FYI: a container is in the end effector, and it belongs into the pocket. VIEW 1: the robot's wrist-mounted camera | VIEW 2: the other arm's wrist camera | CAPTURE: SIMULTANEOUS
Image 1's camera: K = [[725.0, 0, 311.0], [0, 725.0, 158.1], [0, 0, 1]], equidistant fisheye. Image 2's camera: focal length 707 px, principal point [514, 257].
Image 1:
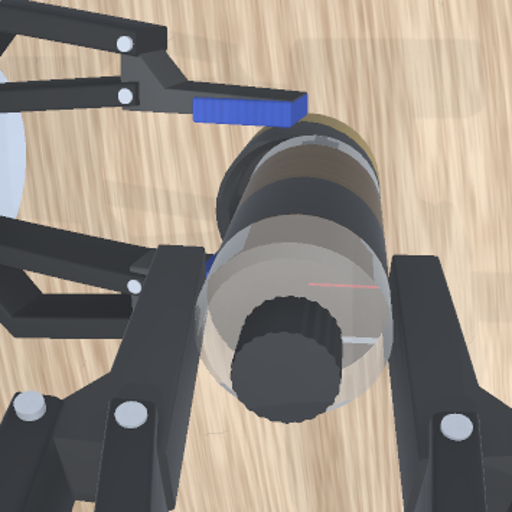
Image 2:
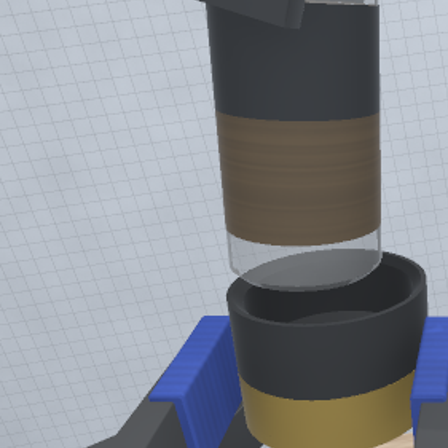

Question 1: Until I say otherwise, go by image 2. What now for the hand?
Tilt the container's back end 3° left, pivoting on its leading end. Move the container 4 mm right and 6 mm towards the camera. Then guide it straight in.

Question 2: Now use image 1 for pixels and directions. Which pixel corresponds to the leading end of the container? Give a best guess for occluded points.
[314, 196]

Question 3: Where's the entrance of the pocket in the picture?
[297, 215]

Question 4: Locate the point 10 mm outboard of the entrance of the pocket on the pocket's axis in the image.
[294, 226]

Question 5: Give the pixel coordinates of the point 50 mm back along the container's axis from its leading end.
[301, 278]

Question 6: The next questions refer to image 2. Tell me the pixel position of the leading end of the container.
[307, 266]

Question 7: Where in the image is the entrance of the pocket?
[329, 282]

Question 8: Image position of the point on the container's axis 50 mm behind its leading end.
[297, 47]

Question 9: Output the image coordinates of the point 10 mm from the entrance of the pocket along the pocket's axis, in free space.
[325, 242]

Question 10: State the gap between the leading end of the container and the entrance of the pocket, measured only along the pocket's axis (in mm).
2 mm

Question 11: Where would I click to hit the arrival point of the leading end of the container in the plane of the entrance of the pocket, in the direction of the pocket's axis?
[308, 275]

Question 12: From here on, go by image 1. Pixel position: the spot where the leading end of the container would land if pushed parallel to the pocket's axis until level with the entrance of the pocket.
[314, 194]

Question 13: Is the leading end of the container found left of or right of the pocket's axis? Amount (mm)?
right, 3 mm

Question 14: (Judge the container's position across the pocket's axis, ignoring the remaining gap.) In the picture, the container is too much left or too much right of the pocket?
Too much right
